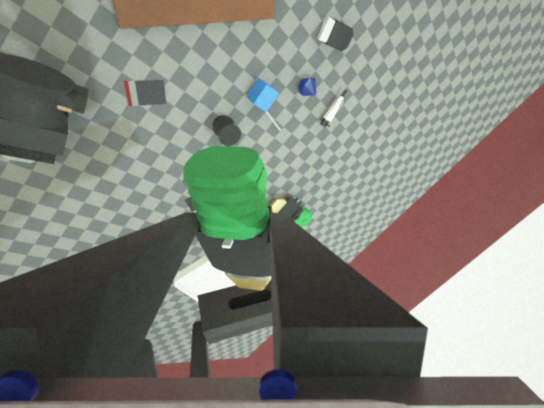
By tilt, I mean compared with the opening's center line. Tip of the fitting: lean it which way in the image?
Left

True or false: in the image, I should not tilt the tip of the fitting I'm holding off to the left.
False

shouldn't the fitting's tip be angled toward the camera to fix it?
no

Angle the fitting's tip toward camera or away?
away

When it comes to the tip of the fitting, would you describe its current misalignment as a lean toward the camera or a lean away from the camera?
Toward

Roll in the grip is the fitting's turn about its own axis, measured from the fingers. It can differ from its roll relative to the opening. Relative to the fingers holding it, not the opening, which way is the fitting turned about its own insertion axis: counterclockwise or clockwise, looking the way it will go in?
Clockwise

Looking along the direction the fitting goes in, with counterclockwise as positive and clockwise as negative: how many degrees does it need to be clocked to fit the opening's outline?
28°

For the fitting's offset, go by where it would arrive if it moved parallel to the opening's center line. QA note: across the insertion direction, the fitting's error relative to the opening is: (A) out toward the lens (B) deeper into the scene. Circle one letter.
B
